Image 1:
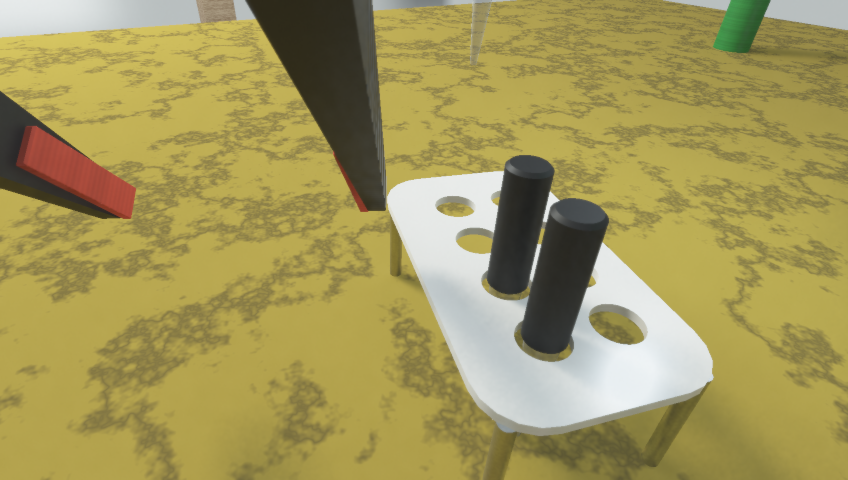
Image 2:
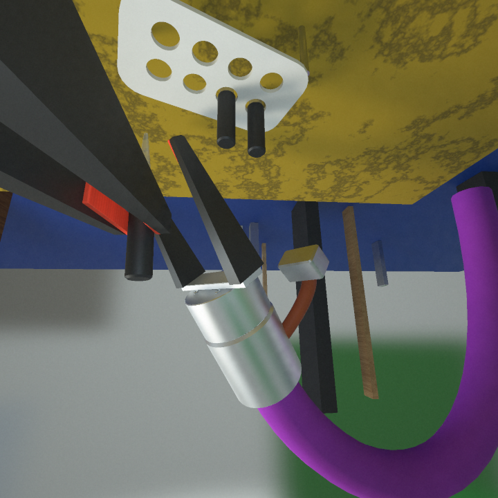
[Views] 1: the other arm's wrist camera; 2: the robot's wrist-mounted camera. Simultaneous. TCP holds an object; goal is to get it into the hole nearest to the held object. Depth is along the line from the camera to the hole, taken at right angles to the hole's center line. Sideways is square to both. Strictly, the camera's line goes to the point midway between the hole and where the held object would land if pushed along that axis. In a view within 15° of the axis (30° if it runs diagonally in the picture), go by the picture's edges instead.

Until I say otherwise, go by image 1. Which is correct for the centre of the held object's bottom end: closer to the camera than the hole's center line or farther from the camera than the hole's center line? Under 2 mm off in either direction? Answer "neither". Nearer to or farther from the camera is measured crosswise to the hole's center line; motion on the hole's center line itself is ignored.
Farther

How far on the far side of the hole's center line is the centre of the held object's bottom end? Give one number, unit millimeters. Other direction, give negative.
4.1

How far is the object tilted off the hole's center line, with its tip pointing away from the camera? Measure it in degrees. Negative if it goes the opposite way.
2

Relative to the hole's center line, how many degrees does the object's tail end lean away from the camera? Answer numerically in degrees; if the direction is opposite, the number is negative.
-2

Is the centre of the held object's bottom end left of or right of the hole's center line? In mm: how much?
1.0 mm right
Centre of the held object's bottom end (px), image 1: (473, 64)
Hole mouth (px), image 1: (455, 206)
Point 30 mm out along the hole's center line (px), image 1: (463, 126)
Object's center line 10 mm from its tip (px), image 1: (478, 29)
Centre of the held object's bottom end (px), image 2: (146, 133)
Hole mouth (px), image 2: (159, 70)
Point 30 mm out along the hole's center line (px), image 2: (154, 111)
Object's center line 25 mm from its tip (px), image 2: (144, 174)
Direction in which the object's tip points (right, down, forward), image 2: [-0.07, -0.96, 0.29]
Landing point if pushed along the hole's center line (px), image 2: (153, 64)
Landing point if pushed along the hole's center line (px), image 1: (458, 200)

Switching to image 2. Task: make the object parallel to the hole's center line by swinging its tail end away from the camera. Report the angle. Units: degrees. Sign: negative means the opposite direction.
1

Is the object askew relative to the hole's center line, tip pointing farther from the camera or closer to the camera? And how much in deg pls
1° farther
